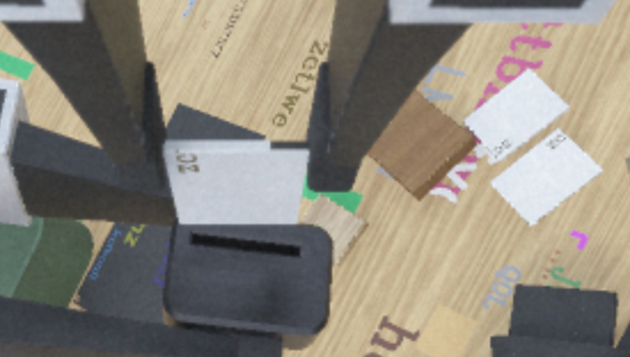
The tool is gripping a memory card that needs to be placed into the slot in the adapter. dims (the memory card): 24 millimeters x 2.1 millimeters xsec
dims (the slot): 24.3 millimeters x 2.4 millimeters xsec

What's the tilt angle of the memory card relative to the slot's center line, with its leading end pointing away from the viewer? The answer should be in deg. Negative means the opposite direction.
1.1

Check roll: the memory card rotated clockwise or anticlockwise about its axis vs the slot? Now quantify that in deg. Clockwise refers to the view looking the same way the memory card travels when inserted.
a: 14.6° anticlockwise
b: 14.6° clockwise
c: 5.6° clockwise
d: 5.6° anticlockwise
d

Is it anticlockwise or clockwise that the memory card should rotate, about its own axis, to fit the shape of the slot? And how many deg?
5.6° clockwise

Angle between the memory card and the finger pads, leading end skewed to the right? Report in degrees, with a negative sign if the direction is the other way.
0.9

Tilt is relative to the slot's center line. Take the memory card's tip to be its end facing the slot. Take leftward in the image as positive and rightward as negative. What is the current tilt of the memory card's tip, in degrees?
-4.6°

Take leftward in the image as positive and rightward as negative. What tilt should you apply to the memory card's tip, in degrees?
4.6°

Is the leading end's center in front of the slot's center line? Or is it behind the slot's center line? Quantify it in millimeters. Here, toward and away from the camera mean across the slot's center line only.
0.1 mm behind
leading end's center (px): (238, 219)
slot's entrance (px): (246, 243)
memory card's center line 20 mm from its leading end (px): (237, 177)
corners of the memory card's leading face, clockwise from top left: (180, 215), (296, 215), (296, 224), (179, 224)
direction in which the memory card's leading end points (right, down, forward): [0.01, 0.29, 0.96]
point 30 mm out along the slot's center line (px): (260, 185)
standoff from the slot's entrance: 12.0 mm
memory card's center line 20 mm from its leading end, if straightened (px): (246, 177)
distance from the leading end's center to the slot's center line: 2.9 mm
